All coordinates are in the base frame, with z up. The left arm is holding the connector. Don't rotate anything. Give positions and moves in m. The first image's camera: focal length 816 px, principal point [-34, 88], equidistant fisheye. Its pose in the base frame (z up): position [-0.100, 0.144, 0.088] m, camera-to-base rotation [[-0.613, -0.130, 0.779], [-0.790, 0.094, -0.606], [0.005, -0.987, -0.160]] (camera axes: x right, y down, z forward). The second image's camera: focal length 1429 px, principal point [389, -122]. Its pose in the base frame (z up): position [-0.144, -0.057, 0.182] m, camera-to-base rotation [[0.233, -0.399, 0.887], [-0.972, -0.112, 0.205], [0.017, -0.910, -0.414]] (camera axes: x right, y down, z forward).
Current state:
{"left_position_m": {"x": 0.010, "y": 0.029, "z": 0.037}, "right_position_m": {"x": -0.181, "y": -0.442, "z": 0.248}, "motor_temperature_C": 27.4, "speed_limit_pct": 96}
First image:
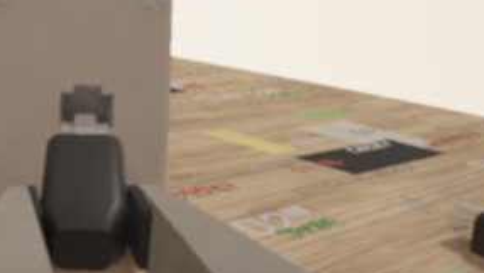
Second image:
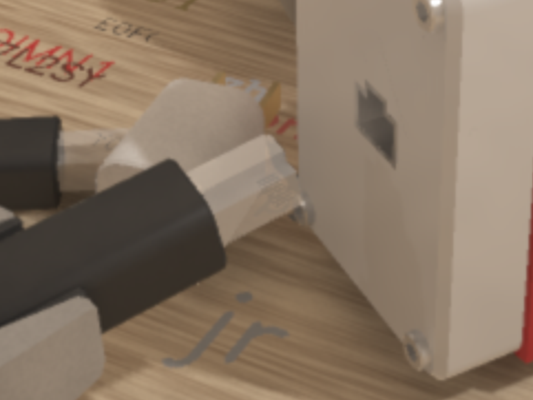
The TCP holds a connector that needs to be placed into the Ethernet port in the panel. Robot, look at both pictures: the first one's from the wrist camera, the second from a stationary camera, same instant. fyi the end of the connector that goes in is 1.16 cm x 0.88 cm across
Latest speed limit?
96%
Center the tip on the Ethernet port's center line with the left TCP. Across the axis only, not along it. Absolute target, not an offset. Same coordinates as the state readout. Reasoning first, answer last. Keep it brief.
Now at {"x": 0.010, "y": 0.029, "z": 0.037}
Move by {"x": 0.000, "y": 0.000, "z": 0.003}
x: 0.010 + 0.000 = 0.010
y: 0.029 + 0.000 = 0.029
z: 0.037 + 0.003 = 0.040
Answer: {"x": 0.010, "y": 0.029, "z": 0.040}
